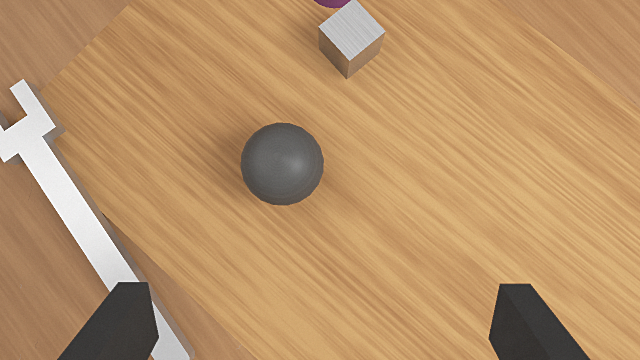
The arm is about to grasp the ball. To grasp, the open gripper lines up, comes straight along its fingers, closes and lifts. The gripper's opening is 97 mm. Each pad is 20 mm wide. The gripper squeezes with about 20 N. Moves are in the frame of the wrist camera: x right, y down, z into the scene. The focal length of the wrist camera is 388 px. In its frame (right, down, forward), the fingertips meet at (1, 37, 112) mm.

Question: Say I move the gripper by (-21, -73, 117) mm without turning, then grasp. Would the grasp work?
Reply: No

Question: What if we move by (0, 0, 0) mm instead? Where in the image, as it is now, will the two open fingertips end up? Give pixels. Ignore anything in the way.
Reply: (156, 305) and (491, 307)

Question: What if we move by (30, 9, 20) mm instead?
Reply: (269, 314) and (554, 315)
